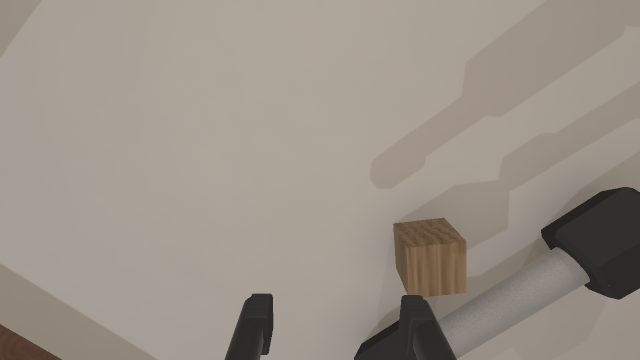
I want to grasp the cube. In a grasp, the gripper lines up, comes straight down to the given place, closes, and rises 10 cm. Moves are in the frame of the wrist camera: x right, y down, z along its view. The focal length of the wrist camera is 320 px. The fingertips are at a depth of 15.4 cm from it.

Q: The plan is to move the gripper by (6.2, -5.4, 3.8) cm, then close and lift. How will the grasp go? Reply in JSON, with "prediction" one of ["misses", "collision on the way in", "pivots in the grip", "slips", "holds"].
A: {"prediction": "misses"}

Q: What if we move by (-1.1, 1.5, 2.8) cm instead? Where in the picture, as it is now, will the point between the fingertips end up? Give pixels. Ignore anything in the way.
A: (314, 317)

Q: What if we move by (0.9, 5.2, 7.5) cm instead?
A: (344, 341)
